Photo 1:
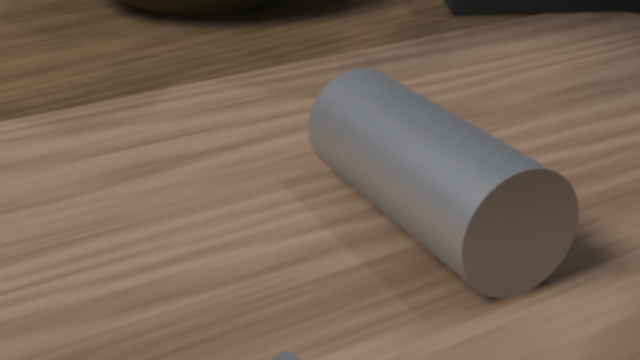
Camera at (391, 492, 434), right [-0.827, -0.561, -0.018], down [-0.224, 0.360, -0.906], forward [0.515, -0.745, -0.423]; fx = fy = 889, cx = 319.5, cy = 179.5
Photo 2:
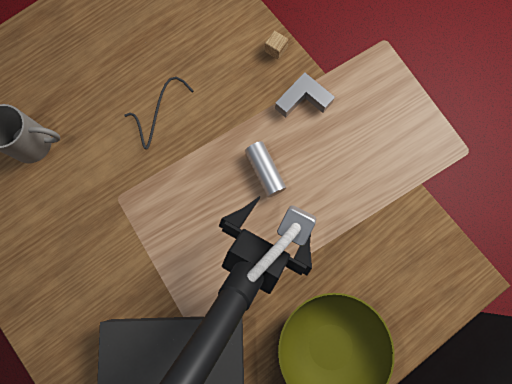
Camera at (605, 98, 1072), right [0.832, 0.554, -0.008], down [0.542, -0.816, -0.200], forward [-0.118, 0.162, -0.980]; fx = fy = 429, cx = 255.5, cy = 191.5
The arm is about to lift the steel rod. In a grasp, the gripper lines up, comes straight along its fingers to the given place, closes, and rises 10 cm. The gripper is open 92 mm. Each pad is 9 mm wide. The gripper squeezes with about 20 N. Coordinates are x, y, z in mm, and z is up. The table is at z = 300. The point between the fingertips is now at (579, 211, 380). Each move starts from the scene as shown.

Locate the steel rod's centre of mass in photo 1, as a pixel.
(427, 169)

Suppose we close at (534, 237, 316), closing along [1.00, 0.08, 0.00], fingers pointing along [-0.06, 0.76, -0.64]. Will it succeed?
No.

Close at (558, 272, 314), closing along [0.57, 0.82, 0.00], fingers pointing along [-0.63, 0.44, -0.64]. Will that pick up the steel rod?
No
